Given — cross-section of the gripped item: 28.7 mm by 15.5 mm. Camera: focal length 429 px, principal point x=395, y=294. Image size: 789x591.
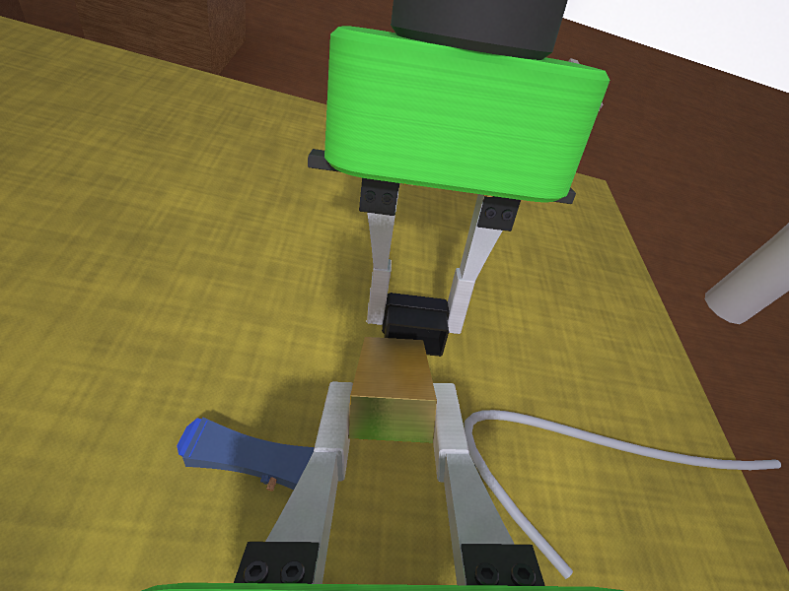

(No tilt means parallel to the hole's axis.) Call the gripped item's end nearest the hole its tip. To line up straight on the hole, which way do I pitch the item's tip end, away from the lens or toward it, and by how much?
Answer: Toward the lens, 25.3°

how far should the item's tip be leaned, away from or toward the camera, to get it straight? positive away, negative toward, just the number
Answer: -25.3°

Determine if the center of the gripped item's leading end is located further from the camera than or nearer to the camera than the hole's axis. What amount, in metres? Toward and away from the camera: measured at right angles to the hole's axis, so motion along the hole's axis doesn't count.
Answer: 0.004 m nearer

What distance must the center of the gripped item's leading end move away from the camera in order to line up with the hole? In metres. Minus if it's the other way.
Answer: 0.004

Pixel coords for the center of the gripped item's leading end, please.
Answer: x=393, y=353

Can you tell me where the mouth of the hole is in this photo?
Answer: x=415, y=340

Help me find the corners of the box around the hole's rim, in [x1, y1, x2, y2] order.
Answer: [385, 325, 446, 354]

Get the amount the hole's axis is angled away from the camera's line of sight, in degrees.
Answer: 41.7

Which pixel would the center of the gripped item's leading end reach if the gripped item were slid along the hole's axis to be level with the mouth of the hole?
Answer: x=393, y=334

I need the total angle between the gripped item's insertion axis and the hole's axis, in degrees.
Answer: 25.3
